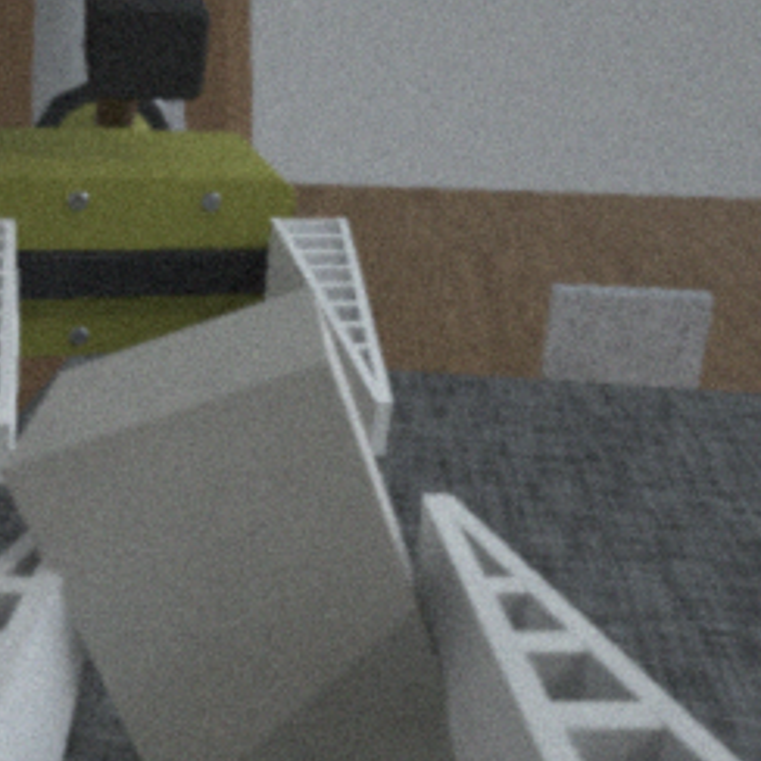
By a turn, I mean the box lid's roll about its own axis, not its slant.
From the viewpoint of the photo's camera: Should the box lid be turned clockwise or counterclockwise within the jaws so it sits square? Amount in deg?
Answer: Clockwise, 20°

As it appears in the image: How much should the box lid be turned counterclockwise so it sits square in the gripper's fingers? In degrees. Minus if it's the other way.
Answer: -20

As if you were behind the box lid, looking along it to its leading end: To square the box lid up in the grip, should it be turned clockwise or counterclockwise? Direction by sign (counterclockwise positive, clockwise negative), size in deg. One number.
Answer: -20
